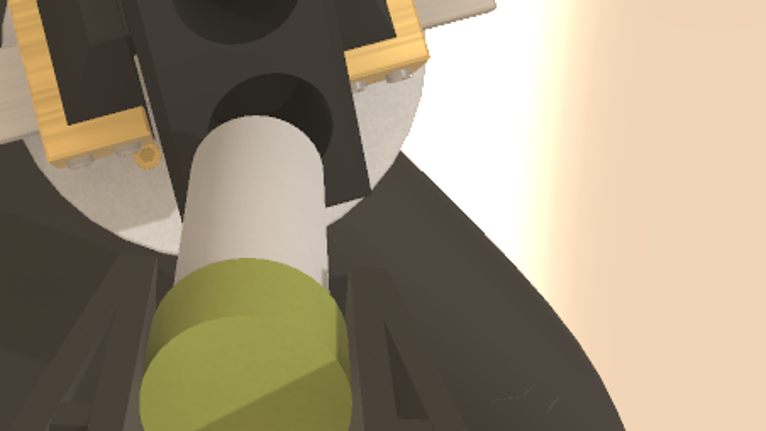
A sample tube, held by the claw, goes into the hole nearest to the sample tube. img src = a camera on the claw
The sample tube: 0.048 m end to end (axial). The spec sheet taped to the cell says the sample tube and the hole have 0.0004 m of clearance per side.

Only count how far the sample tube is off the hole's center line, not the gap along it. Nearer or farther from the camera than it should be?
nearer
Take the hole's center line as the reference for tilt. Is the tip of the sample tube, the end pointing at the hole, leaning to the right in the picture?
Yes
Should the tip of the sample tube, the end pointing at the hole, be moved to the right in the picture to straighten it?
No
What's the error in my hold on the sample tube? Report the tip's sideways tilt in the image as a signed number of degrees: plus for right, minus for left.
11°
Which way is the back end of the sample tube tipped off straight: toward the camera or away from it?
The back end is tipped toward the camera.
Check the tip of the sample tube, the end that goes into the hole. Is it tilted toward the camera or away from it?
Away from it
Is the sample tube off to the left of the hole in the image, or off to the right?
It's off to the left.
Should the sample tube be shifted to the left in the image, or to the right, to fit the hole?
It should be shifted to the right.
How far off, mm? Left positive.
3.6 mm
